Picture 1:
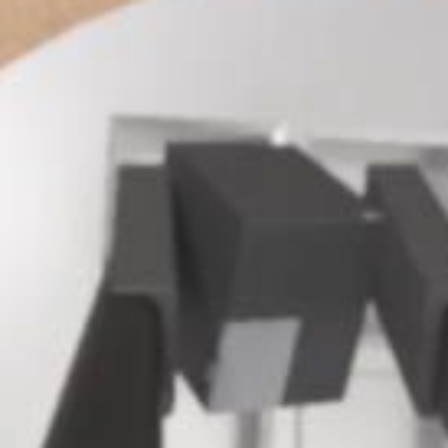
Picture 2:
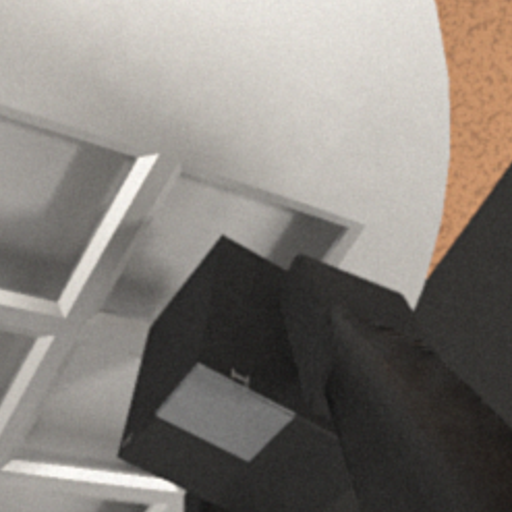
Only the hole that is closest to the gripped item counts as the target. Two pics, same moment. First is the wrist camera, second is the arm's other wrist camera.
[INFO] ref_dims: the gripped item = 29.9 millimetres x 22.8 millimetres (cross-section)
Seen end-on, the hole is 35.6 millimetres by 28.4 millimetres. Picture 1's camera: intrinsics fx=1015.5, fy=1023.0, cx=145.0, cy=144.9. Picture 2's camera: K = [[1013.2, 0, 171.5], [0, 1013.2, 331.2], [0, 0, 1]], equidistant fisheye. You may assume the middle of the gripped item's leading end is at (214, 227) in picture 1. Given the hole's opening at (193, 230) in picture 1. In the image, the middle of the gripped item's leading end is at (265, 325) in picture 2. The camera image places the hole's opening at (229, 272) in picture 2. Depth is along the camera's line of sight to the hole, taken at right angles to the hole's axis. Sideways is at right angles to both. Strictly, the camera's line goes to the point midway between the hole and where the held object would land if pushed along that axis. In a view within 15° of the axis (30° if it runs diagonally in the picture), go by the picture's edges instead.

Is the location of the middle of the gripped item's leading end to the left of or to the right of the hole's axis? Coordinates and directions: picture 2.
Right

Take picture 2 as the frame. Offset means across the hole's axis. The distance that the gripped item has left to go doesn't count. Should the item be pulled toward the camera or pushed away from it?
pulled

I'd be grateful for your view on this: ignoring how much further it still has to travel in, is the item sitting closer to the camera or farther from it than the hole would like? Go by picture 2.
farther

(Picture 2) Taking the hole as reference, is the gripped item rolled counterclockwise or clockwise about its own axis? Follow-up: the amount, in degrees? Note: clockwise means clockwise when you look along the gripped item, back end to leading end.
0°

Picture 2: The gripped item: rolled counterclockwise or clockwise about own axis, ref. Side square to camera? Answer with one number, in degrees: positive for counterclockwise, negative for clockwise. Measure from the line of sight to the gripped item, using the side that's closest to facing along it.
-28

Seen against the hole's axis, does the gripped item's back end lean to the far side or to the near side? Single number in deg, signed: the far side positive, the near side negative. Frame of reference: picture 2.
-14

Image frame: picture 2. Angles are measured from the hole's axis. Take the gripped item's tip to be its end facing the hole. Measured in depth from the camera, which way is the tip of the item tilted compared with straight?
Away from the camera

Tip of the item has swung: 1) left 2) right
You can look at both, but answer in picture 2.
2

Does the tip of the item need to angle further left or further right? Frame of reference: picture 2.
Further left

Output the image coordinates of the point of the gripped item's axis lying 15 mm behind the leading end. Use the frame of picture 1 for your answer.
(255, 270)

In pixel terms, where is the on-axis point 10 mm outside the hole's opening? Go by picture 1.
(208, 232)

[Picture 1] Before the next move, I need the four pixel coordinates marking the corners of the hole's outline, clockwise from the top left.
(119, 125), (274, 134), (266, 334), (109, 331)

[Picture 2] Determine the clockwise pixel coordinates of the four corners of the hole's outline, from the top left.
(183, 175), (351, 231), (267, 352), (100, 315)

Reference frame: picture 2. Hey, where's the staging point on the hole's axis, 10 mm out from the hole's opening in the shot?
(251, 309)

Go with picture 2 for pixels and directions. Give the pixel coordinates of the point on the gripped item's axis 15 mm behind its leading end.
(257, 391)

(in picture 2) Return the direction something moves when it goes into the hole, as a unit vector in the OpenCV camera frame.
[-0.31, -0.64, 0.70]

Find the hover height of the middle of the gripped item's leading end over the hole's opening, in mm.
13.6

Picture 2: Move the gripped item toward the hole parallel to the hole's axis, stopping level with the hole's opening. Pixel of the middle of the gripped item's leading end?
(234, 273)

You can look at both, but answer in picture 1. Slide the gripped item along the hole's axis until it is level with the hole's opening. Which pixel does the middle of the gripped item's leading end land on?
(193, 224)

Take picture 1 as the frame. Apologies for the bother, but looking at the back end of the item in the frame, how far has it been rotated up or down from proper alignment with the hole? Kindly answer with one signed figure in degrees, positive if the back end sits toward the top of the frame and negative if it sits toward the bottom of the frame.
-24°
